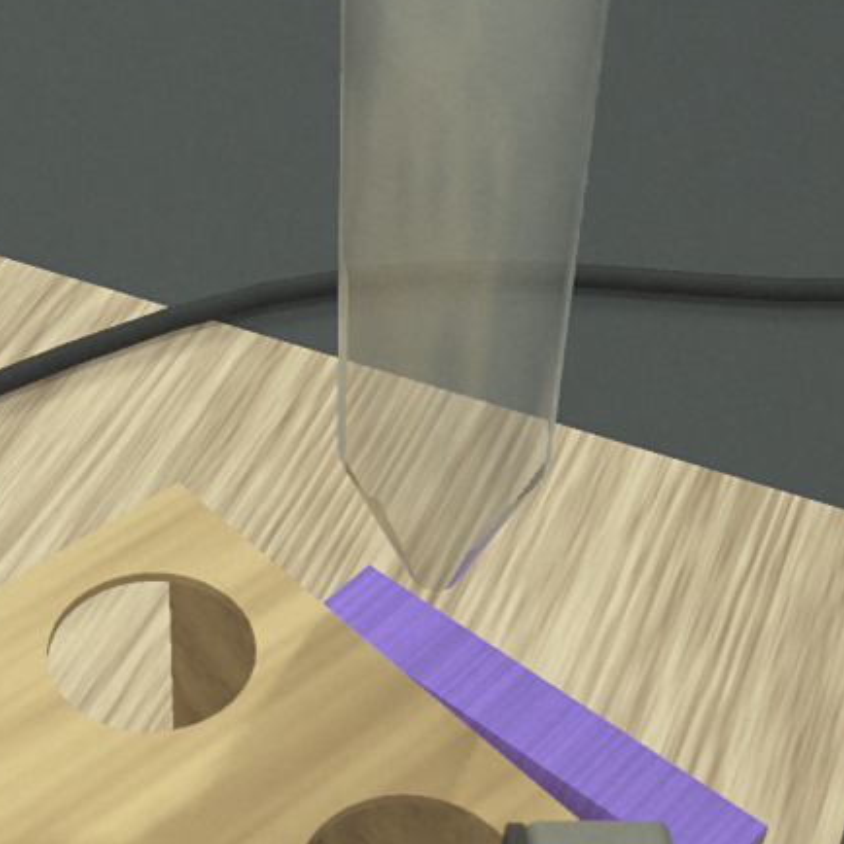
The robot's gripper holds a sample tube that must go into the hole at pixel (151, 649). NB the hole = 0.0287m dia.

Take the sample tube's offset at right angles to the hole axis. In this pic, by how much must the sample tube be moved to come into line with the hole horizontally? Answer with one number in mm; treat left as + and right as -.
+38 mm
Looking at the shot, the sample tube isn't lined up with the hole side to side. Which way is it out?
Right
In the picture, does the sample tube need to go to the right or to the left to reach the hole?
It needs to go to the left.
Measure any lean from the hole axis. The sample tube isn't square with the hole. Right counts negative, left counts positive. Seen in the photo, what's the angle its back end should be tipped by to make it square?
-2.3°
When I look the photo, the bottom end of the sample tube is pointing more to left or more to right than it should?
right
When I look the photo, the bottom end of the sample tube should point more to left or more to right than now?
left
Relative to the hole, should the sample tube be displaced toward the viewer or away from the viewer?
Toward the viewer
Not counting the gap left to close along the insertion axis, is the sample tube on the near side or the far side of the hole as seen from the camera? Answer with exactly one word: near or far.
far
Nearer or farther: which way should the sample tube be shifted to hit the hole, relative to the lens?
Nearer
